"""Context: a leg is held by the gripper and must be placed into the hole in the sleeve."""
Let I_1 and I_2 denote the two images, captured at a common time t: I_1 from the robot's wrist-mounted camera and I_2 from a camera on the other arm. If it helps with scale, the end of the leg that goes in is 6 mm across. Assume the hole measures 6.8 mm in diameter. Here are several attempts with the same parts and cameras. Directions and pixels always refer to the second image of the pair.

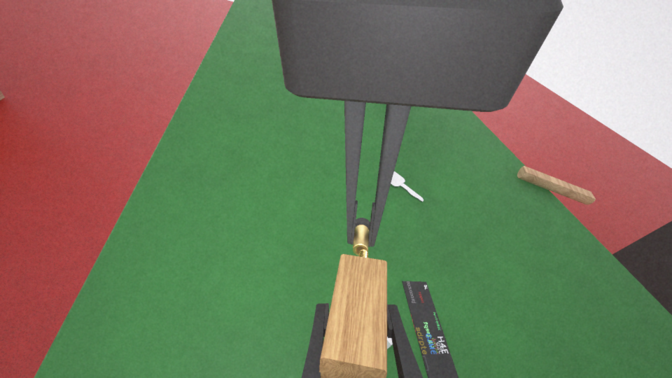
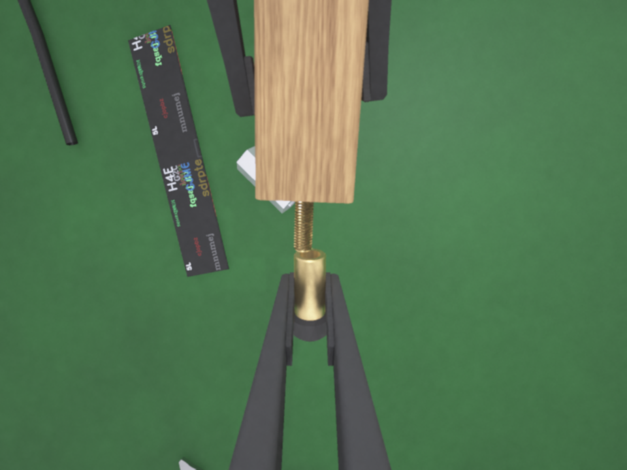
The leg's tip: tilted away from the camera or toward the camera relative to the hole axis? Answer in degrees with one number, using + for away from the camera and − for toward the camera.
3
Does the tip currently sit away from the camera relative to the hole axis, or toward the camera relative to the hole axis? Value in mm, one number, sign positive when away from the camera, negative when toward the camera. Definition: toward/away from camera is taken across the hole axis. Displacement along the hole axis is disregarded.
0.0
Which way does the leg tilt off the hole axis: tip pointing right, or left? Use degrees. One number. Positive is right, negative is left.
-2

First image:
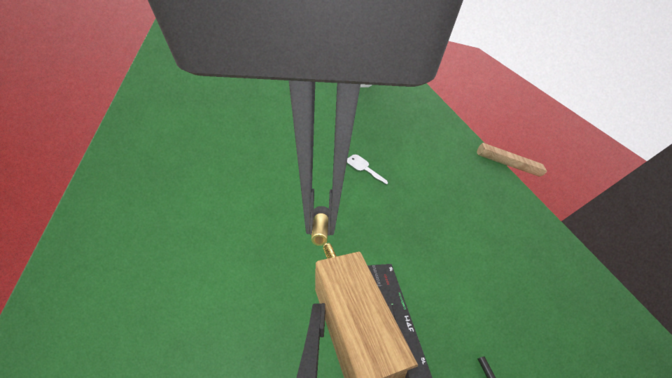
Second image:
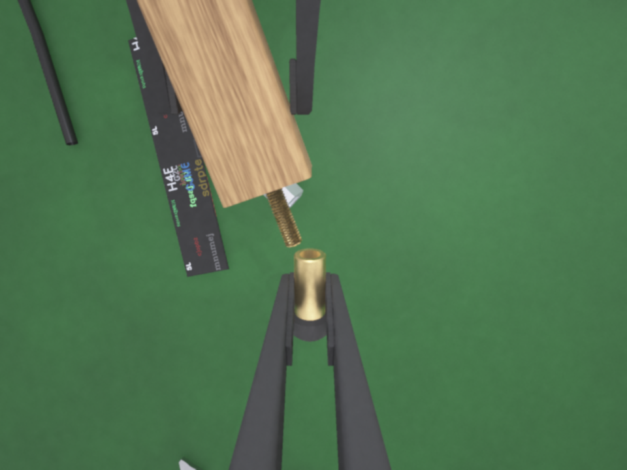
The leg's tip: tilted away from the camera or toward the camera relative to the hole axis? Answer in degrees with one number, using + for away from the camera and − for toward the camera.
-3
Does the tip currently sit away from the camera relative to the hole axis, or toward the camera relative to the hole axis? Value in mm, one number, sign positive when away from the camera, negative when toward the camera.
2.4
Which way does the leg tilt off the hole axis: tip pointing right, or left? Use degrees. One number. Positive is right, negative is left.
19

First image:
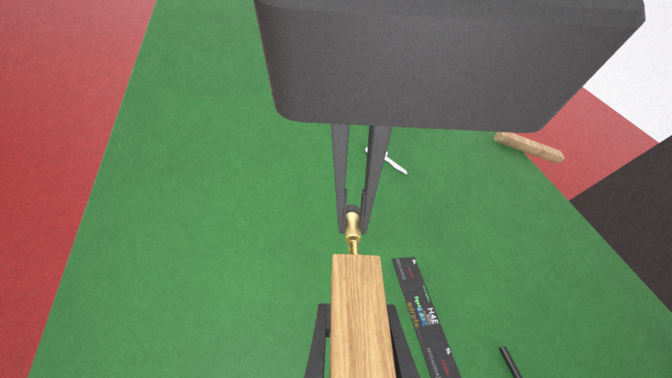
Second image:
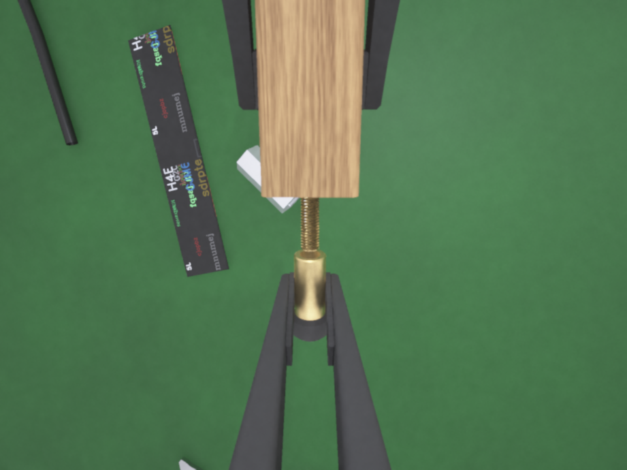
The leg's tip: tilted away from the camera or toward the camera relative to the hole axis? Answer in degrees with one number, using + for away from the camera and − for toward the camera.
0
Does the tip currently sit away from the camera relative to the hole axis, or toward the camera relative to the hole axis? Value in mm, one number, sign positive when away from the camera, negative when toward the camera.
0.0
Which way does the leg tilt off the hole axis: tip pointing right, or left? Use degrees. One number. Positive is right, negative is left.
0

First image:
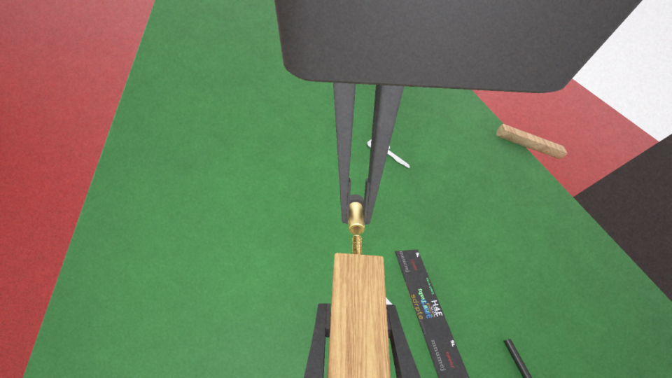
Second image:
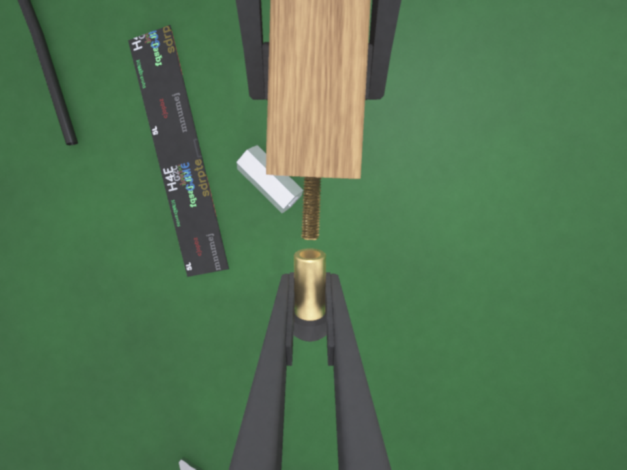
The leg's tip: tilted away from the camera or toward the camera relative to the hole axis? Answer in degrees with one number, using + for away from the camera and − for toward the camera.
-8
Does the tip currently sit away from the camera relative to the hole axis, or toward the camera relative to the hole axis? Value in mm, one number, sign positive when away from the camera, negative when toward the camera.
1.6
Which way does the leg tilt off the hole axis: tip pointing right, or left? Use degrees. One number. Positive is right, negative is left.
-2

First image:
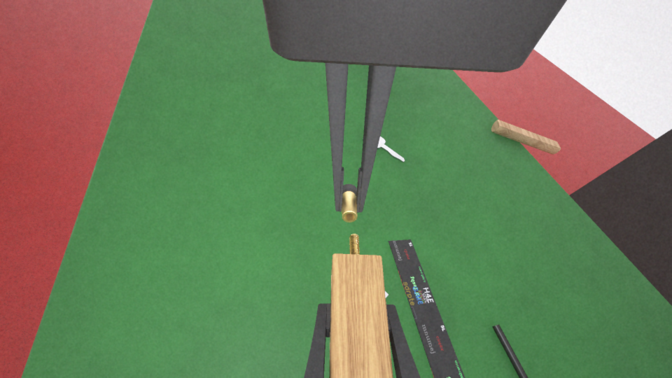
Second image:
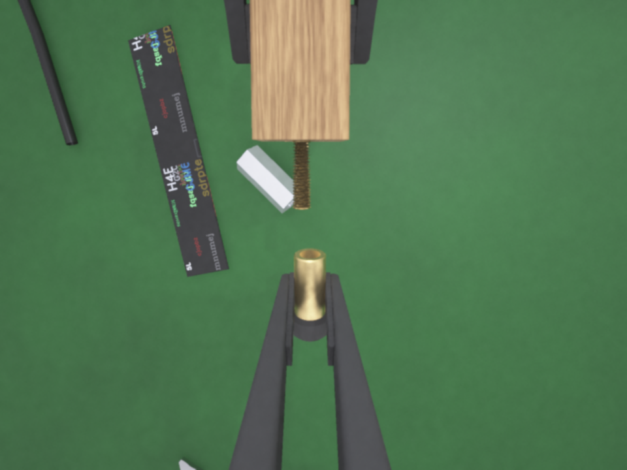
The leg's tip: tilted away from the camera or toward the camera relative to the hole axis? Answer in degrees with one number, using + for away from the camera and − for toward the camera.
-9
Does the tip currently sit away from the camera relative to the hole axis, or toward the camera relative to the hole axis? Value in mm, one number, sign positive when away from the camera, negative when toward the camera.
2.7
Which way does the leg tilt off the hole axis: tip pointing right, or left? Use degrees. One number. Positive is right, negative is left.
0
